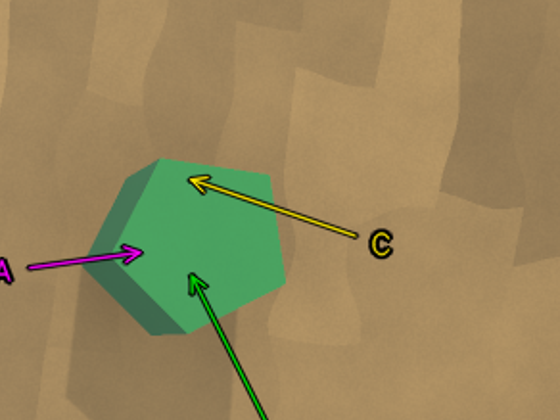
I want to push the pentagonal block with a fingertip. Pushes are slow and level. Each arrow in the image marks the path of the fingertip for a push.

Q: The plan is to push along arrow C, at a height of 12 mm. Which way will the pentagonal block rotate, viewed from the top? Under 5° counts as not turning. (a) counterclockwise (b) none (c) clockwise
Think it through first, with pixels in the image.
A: The push goes from (355, 235) to (191, 179).
In the image, it goes mostly left.
The center of mass is at (182, 247).
The push's line passes above the center of mass.
Pushing left, above the center of mass, turns it counterclockwise.
Answer: a
